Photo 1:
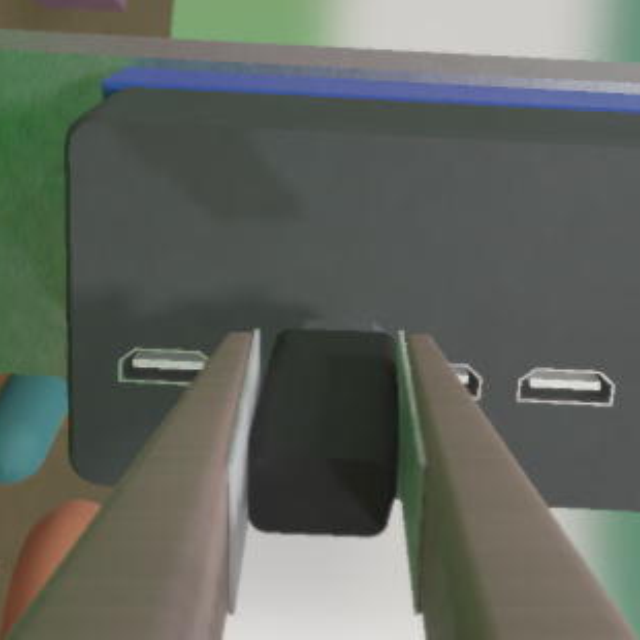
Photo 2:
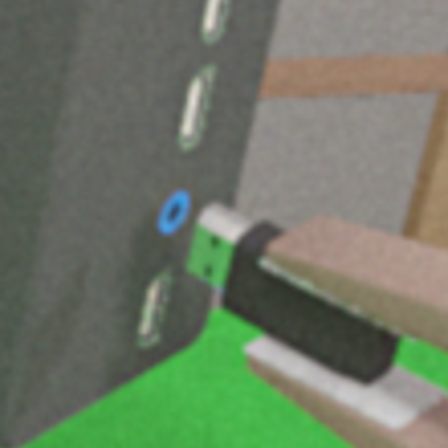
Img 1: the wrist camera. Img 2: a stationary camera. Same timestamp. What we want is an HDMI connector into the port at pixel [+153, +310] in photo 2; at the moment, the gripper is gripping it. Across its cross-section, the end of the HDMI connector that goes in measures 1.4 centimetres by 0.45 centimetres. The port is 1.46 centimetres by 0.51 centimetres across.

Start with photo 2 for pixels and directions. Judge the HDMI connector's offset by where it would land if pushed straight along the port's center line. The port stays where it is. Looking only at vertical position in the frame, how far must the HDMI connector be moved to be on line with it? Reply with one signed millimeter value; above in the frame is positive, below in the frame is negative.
-15.0 mm
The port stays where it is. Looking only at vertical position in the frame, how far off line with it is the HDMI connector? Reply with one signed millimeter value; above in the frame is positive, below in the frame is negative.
+15.0 mm
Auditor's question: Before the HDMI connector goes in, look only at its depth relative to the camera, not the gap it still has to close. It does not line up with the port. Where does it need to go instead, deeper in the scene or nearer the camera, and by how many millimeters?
Deeper in the scene, 26.1 mm
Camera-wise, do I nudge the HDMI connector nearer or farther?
farther
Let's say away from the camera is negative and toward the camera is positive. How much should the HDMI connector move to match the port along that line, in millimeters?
-26.1 mm
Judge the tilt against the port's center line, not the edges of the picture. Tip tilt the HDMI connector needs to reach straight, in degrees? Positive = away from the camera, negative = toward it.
+1.7°
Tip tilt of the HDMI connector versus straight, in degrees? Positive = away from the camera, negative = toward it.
-1.7°
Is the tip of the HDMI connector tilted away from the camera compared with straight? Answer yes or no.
no
